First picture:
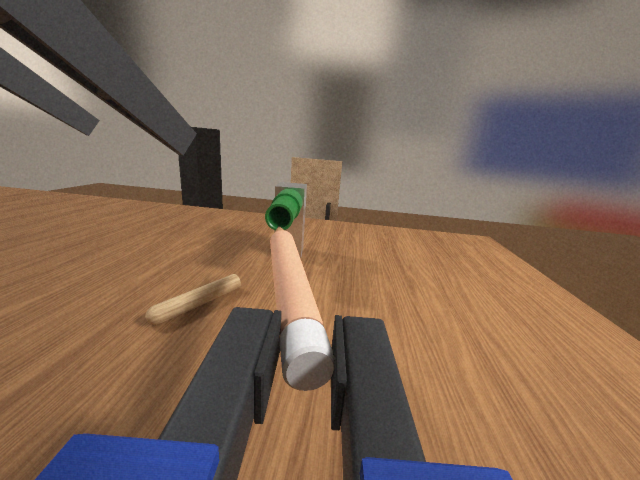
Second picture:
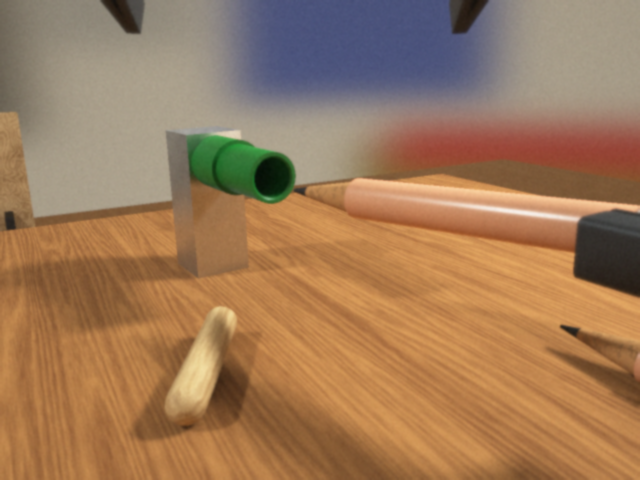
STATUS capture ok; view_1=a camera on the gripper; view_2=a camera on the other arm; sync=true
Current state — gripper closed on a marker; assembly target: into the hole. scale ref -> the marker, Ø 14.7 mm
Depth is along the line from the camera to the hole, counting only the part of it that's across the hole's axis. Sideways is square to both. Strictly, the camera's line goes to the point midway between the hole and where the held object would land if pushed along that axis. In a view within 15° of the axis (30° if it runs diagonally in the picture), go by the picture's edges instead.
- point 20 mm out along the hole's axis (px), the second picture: x=297, y=185

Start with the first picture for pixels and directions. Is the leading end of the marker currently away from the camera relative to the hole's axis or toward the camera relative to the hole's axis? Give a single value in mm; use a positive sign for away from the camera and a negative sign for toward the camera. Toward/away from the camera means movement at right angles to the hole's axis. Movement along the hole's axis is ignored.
1.8
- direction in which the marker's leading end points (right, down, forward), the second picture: [-0.71, -0.13, 0.69]
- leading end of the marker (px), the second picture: x=294, y=190
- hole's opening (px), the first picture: x=279, y=217
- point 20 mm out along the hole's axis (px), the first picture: x=274, y=224

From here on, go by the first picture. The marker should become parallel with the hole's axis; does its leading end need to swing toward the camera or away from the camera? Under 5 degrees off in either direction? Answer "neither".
toward

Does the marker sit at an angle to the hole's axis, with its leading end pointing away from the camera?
yes
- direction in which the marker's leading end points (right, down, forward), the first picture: [-0.19, -0.31, 0.93]
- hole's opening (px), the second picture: x=273, y=178

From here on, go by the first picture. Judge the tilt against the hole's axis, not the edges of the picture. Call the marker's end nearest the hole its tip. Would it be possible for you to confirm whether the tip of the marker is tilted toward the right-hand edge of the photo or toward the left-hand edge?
It is tilted toward the left-hand edge.

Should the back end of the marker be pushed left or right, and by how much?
Left, 10°
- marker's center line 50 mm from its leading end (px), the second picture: x=391, y=202
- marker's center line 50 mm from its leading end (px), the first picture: x=283, y=250
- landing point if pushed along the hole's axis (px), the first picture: x=281, y=222
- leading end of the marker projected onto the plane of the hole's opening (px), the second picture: x=278, y=185
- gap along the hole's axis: 13.9 mm
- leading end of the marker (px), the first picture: x=278, y=227

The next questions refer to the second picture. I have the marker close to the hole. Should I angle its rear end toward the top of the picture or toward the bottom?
Bottom
